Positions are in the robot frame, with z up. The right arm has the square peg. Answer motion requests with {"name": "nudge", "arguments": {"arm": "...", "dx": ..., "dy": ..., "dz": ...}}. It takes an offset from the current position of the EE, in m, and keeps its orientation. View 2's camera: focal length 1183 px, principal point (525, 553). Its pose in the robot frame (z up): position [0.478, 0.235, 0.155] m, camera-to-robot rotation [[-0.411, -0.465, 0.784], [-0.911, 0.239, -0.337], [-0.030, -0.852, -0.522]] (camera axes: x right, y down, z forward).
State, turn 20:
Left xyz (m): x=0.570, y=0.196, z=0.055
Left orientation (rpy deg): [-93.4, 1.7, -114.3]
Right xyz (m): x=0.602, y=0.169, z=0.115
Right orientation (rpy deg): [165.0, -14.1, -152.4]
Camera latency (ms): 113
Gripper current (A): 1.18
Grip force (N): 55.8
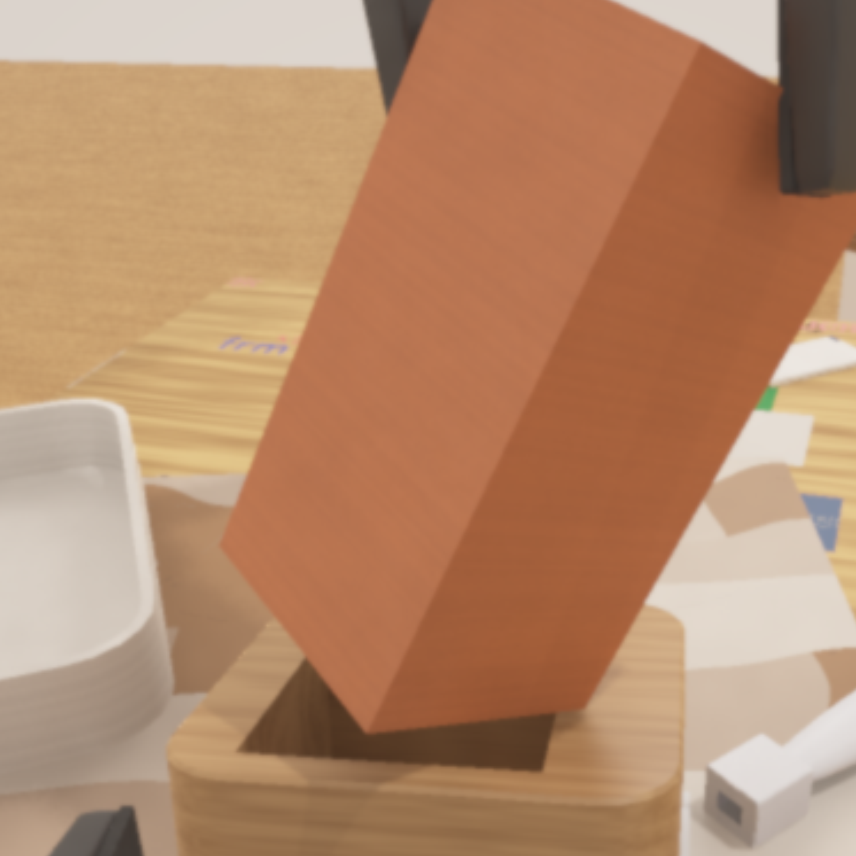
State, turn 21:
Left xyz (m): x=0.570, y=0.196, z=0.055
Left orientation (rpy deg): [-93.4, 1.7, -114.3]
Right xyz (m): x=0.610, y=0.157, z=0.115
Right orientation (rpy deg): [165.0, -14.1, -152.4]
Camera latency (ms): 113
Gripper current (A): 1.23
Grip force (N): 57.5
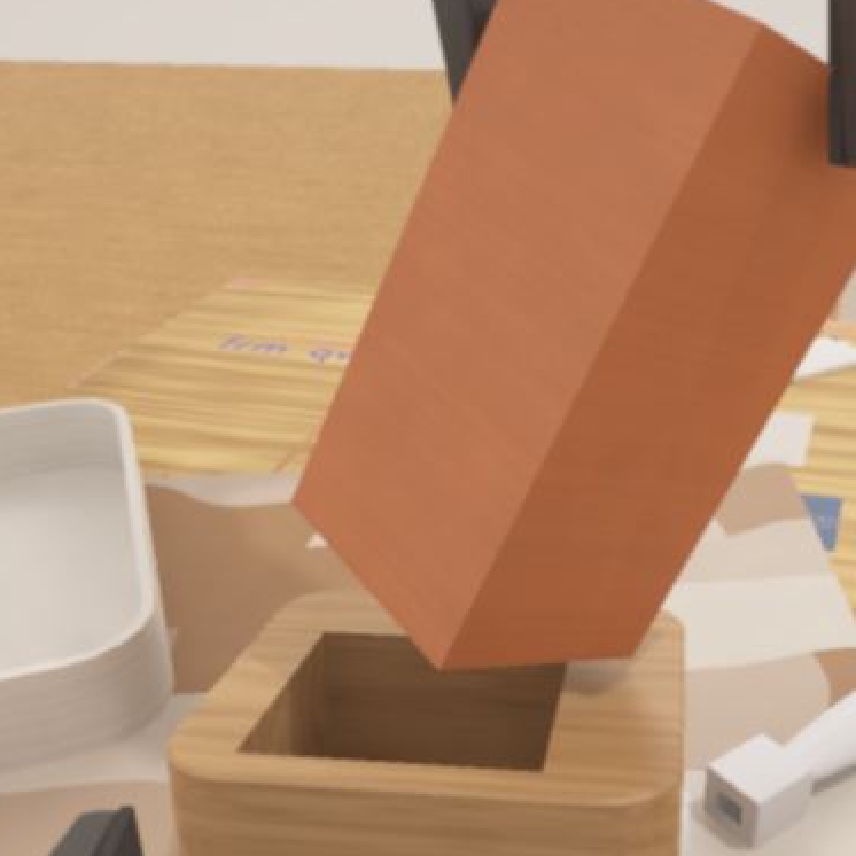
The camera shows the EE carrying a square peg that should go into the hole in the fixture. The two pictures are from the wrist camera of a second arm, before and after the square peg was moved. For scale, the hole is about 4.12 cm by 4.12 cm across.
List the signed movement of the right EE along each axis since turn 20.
x=0.008, y=-0.012, z=0.000

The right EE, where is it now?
x=0.610, y=0.157, z=0.115

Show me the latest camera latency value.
113 ms

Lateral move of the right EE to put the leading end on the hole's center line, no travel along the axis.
{"name": "nudge", "arguments": {"arm": "right", "dx": -0.004, "dy": 0.009, "dz": 0.002}}
